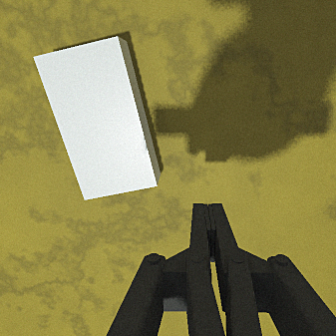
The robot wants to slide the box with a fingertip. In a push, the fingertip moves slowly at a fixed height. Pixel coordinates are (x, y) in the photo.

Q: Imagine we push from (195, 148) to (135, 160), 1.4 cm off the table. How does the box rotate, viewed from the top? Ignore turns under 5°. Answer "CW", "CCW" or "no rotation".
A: CW
